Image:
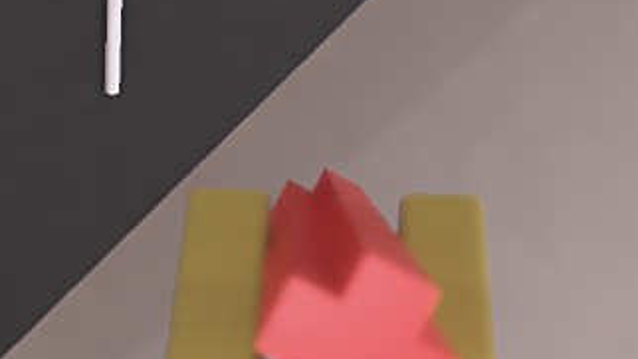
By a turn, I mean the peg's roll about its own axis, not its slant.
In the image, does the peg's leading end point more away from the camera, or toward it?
away
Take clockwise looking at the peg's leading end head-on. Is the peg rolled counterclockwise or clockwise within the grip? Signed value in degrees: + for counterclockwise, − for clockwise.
26
